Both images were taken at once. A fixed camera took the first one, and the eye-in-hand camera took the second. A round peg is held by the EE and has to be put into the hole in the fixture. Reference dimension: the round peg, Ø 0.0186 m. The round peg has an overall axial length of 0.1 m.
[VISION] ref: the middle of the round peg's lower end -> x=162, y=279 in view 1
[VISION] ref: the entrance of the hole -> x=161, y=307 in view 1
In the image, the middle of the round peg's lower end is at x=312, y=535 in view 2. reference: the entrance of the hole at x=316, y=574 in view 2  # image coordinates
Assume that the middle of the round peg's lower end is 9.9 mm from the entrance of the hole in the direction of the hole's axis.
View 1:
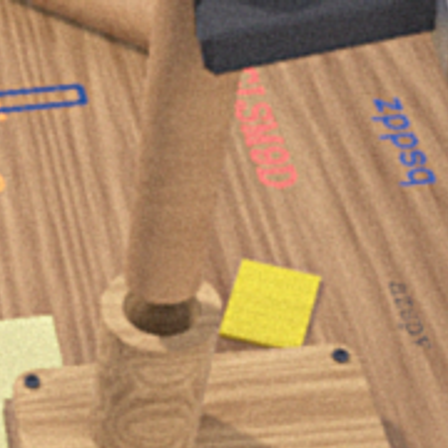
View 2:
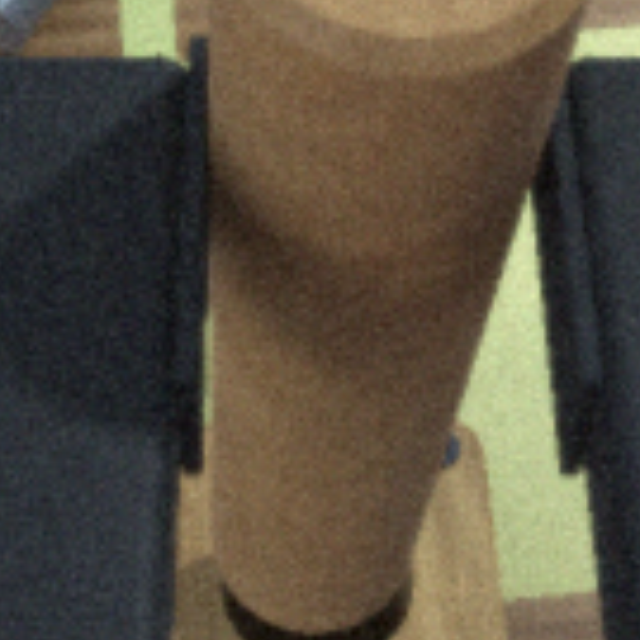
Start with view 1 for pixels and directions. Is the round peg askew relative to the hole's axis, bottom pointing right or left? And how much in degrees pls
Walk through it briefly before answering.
Bottom at x=162, y=279
50 mm back along its center line: x=190, y=97
If it were straight, that would be at x=191, y=101
The difference has a component of 1.8 px left
At about 4.95 px/mm, that's 1.8 / 4.95 = 0.4 mm
Its back end leans asin(0.4 / 50) = 0° that way
Final answer: 0 degrees

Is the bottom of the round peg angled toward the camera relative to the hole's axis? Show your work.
If it were straight, the round peg would be seen about 45° from end-on
It's seen about 47° from end-on
Its back end leans 47 - 45 = 2° away from the camera, so its bottom points toward the camera
Final answer: Yes
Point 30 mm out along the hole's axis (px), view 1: x=177, y=211
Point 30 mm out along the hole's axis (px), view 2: x=322, y=473
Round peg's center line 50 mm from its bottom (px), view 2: x=345, y=319
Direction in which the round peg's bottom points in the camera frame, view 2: [-0.03, 0.46, 0.89]
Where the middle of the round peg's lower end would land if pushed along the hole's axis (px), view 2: x=310, y=565
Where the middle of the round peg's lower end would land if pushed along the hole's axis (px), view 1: x=158, y=309
